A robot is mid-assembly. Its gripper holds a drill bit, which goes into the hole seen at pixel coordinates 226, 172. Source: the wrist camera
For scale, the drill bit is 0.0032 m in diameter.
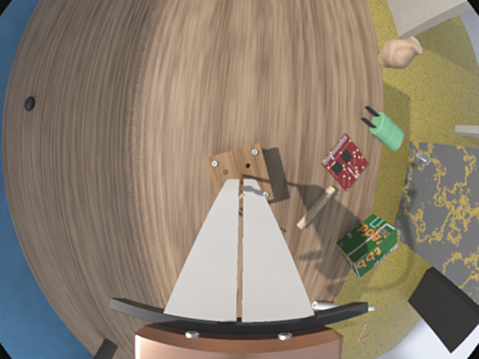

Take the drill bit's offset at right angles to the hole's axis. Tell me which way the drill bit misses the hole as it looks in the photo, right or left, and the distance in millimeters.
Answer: Right, 11 millimeters

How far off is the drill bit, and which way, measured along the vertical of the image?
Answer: 2 mm toward the bottom
